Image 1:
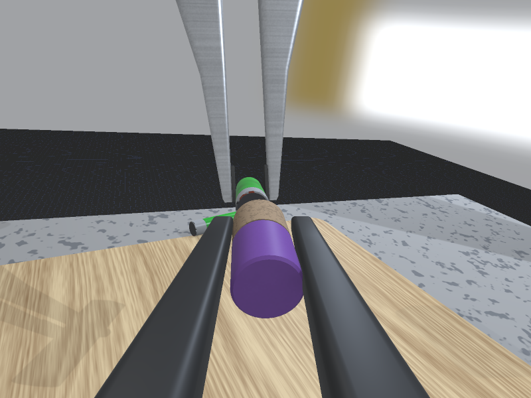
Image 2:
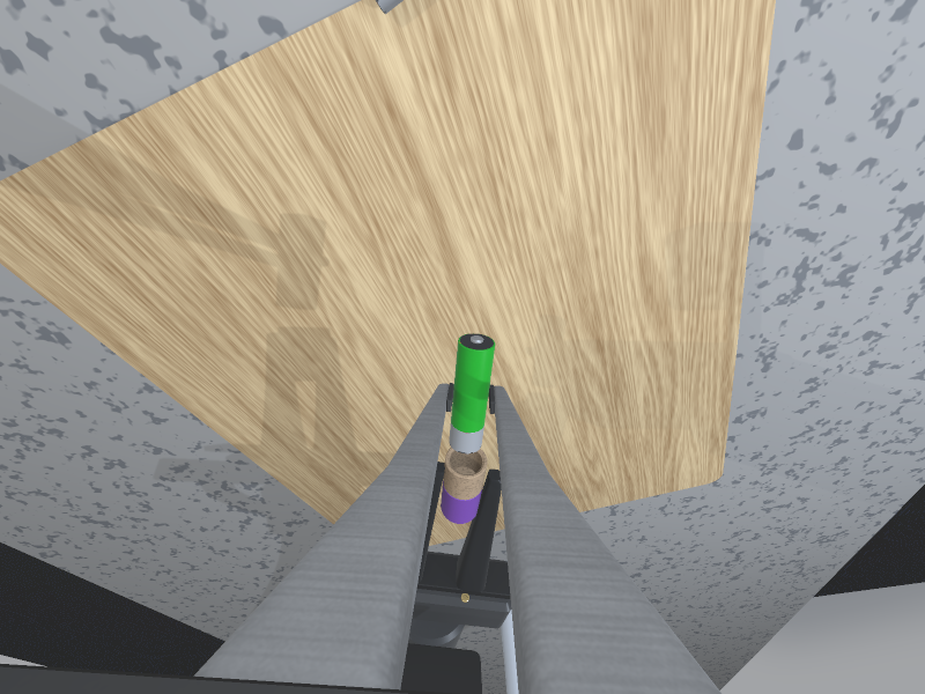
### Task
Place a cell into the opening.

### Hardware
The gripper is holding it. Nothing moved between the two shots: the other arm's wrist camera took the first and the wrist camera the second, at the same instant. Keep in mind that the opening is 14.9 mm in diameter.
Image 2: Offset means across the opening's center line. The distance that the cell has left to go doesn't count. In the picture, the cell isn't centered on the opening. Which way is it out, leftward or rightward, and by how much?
Leftward, 1.5 mm
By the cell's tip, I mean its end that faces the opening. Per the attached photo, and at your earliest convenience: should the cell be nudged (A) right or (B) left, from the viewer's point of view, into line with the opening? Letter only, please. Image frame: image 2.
A
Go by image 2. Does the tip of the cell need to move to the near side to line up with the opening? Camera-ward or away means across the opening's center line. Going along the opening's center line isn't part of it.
No
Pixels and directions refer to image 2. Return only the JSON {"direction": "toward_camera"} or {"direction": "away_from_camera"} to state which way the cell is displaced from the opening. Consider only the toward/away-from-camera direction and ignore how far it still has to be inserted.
{"direction": "toward_camera"}
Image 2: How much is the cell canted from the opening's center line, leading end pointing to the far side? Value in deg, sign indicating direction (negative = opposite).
-10
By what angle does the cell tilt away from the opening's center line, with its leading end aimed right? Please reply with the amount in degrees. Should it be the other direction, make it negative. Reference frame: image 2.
1
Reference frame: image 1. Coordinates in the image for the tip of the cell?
[253, 208]
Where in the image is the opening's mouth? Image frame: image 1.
[258, 223]
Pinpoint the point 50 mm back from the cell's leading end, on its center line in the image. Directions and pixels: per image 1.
[248, 189]
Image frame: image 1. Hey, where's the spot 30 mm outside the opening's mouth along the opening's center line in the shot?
[255, 195]
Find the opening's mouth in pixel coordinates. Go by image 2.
[466, 459]
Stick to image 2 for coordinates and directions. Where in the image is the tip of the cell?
[465, 442]
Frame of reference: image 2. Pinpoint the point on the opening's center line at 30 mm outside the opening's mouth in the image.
[473, 414]
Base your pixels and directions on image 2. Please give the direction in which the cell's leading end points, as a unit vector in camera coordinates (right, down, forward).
[-0.08, 0.89, 0.45]
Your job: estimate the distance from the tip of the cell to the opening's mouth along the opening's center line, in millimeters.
12.6 mm
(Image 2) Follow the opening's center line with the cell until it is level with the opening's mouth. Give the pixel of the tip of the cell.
[462, 460]
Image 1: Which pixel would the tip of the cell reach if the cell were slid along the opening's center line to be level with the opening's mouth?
[254, 221]
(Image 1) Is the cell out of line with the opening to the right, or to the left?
left
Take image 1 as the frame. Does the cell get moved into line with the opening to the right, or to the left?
right
